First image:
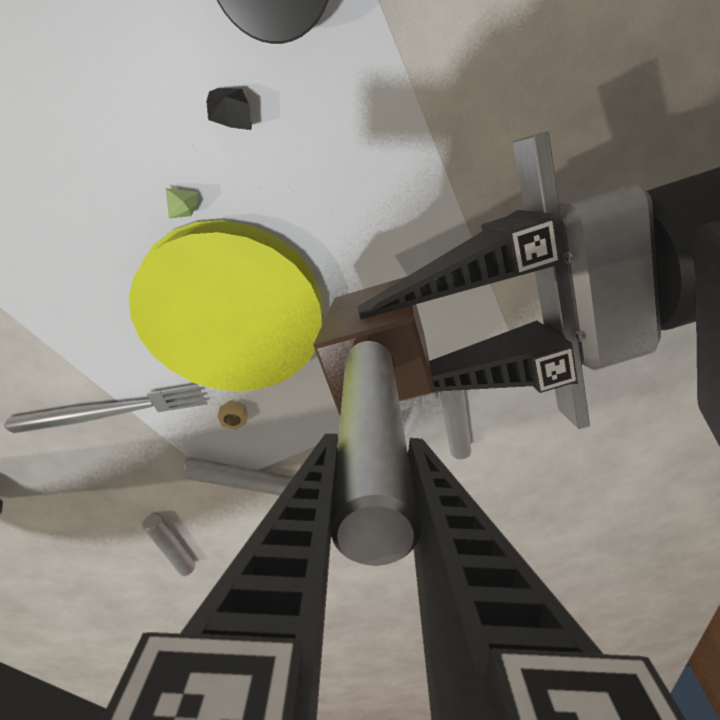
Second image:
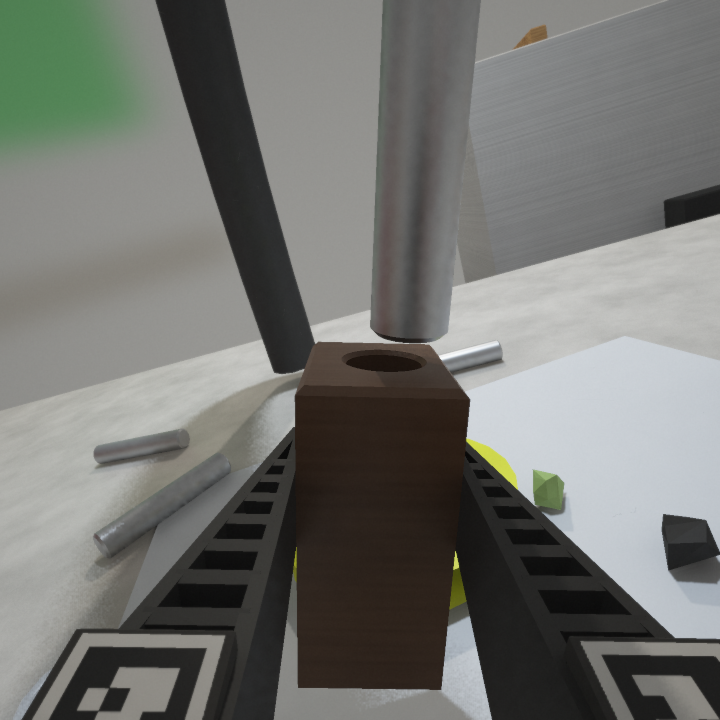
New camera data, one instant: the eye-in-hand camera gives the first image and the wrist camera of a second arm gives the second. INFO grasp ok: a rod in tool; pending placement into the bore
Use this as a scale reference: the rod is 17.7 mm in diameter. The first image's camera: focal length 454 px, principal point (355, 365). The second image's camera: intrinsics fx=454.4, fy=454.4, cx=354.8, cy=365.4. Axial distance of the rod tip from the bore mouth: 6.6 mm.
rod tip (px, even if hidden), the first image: (368, 361)
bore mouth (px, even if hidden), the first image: (370, 367)
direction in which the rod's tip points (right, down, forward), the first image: [0.01, -0.38, 0.93]
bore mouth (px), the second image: (383, 359)
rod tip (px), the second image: (408, 334)
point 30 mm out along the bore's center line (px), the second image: (389, 226)
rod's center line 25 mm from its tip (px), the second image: (416, 219)
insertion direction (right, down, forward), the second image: [-0.03, 0.96, 0.27]
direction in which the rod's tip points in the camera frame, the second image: [-0.03, 0.94, 0.34]
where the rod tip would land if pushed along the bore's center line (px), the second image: (406, 361)
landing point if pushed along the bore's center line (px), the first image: (369, 355)
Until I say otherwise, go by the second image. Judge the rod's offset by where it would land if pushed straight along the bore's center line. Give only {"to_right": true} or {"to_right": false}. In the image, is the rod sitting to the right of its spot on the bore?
{"to_right": true}
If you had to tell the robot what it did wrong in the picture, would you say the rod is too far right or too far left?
I'd say it's too far right.
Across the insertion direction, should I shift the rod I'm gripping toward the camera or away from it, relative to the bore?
I should shift it away from the camera.
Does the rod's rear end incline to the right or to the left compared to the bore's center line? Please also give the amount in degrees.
0°
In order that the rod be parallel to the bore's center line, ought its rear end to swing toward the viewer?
no
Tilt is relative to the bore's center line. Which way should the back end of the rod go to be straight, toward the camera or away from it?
Away from the camera, by 4°.
